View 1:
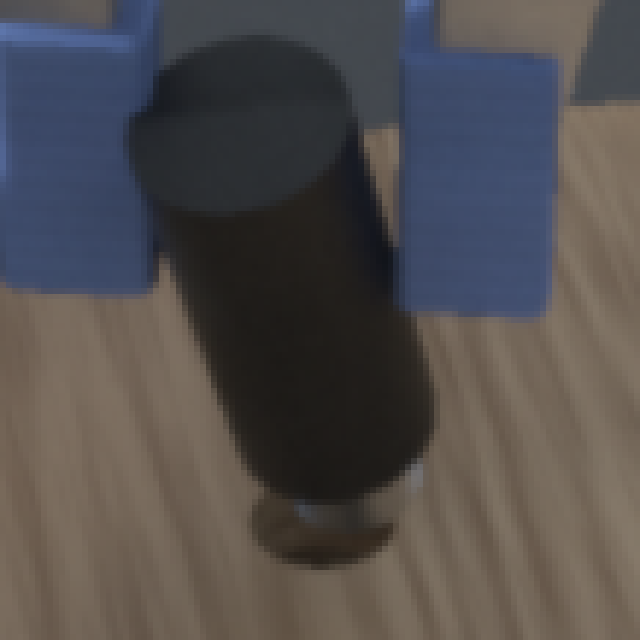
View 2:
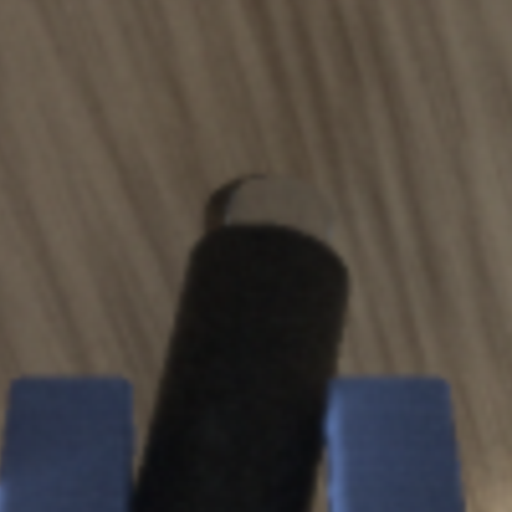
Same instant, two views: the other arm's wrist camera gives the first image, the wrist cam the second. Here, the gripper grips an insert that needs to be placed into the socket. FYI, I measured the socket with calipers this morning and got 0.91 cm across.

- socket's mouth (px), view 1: (323, 520)
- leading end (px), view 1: (356, 480)
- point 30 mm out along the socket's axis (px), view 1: (324, 120)
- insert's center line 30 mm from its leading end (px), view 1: (256, 179)
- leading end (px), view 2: (282, 208)
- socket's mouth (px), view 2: (258, 222)
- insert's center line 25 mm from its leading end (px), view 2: (228, 477)
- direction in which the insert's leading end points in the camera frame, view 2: [0.17, -0.73, 0.66]
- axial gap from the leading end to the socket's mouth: 1.4 mm
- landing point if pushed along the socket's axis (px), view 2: (282, 197)
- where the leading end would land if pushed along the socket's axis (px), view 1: (356, 498)

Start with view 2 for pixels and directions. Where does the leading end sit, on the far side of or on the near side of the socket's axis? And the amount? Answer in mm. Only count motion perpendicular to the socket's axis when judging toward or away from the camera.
near side, 2.3 mm

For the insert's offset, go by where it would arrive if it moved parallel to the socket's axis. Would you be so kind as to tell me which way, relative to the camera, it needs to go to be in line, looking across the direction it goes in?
Away from the camera

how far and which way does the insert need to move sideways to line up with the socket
1.9 mm left

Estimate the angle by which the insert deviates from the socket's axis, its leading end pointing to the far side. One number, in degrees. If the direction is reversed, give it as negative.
-16.0

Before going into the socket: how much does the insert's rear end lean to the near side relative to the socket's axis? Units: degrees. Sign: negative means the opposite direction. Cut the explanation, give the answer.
-16.0

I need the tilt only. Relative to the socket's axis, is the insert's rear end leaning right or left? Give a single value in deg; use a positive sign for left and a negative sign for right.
10.3

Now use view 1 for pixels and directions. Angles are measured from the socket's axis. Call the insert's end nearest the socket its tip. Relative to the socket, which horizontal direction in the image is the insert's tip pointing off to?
Right

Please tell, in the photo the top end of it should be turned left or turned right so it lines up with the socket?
right
